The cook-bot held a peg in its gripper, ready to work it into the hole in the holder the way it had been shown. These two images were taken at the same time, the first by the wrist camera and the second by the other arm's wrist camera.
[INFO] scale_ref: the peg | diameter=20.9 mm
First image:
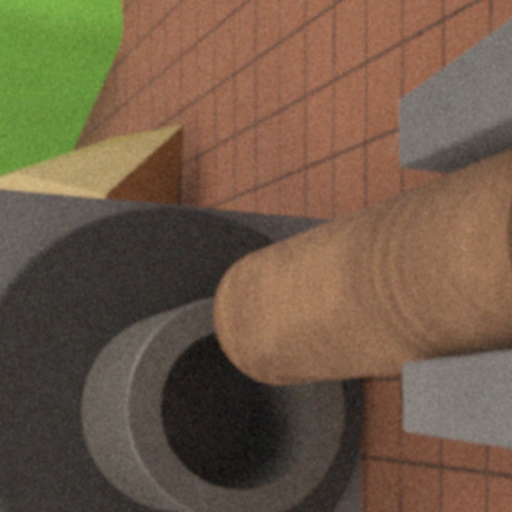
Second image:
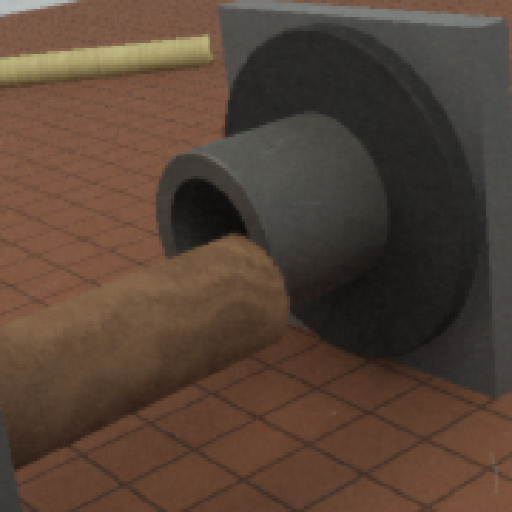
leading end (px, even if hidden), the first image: x=275, y=318
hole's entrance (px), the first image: x=241, y=409
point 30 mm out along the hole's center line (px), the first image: x=319, y=404
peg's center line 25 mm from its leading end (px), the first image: x=342, y=301
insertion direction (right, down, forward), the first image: [-0.53, 0.00, 0.85]
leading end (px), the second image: x=257, y=287
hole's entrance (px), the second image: x=210, y=242
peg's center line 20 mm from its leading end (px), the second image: x=166, y=327
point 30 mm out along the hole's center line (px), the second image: x=72, y=297
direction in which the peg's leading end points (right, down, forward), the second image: [0.73, -0.29, 0.62]
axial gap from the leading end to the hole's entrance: 1 mm
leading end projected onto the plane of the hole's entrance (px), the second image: x=262, y=284
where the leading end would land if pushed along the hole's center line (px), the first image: x=272, y=319
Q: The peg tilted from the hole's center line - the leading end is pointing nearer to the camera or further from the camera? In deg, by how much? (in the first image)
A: 0 deg
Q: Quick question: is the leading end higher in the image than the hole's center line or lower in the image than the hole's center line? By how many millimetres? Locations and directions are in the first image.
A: 13 mm higher
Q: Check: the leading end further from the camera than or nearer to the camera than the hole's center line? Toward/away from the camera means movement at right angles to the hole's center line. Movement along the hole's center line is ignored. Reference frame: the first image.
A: further
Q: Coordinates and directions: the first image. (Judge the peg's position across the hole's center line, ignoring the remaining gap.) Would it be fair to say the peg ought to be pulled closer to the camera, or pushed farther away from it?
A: pulled
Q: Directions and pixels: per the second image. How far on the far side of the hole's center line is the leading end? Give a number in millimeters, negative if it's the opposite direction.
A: -10
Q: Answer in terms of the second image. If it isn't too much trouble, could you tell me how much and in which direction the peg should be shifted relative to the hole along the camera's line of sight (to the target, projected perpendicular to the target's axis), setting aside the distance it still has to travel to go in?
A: 10 mm away from the camera
